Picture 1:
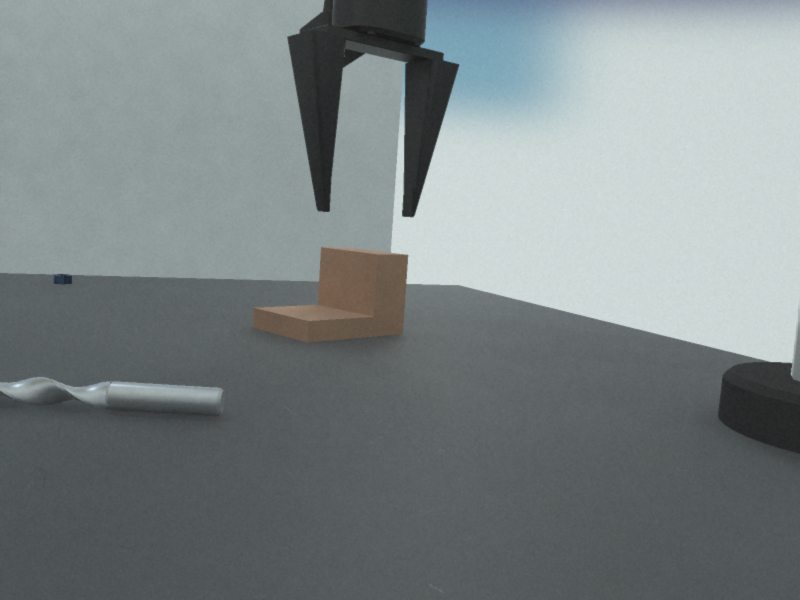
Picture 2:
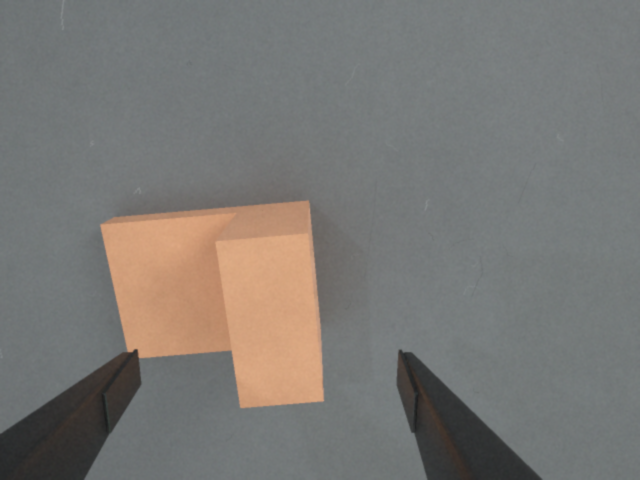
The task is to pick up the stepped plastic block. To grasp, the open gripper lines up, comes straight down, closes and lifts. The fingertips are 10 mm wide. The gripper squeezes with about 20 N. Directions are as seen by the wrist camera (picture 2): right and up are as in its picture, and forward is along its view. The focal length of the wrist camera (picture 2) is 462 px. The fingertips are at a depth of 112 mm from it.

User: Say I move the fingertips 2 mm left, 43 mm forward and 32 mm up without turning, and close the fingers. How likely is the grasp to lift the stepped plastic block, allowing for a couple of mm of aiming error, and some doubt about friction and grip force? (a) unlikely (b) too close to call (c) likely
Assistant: c

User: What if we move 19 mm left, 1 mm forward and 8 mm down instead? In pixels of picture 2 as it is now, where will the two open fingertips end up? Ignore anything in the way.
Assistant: [64, 398] and [319, 398]

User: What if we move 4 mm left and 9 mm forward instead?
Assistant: [138, 356] and [376, 357]

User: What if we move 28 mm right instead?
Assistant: [256, 366] and [511, 366]

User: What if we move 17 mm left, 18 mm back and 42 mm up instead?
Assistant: [19, 181] and [327, 184]

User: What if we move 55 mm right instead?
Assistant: [367, 366] and [622, 366]
